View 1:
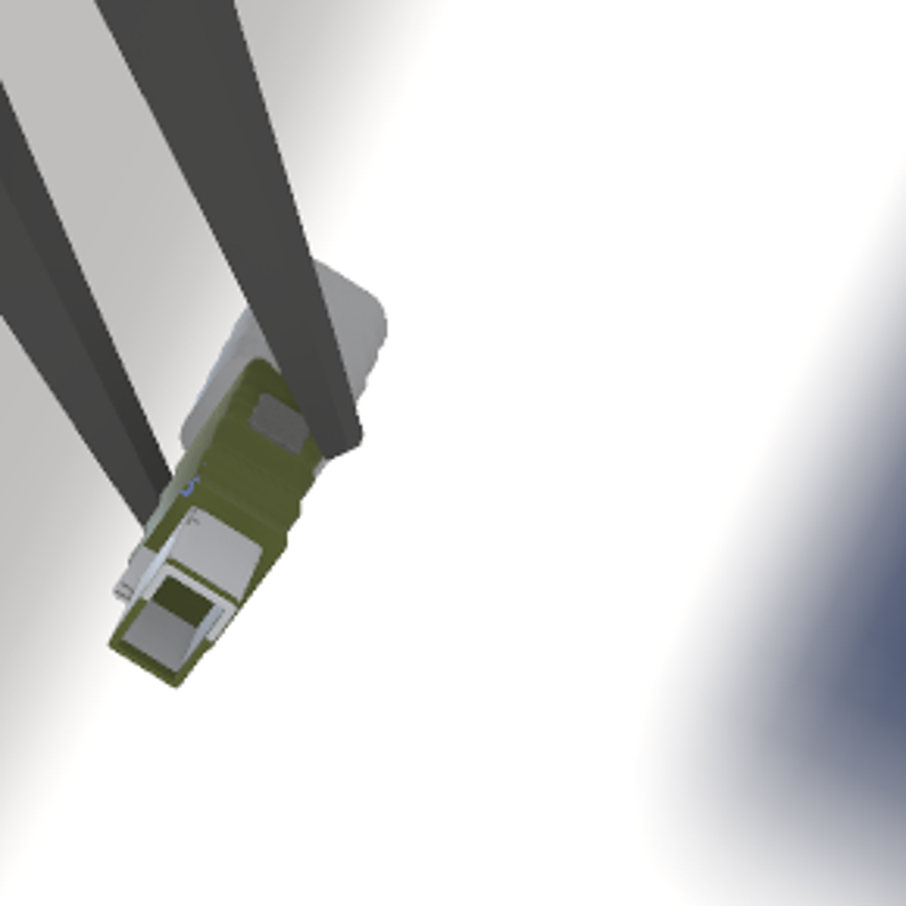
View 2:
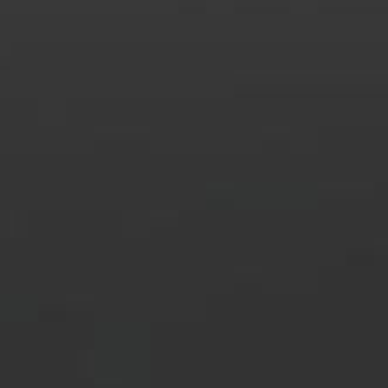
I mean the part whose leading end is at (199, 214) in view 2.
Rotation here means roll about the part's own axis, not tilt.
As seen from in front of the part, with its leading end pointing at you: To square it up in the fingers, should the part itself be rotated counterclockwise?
no

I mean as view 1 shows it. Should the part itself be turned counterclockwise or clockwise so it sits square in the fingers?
clockwise

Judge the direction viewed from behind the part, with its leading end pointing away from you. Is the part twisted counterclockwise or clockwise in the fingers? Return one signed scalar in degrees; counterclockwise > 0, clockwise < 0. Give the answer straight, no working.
-26

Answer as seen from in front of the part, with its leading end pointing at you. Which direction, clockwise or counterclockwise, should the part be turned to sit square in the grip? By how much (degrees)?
clockwise, 26 degrees
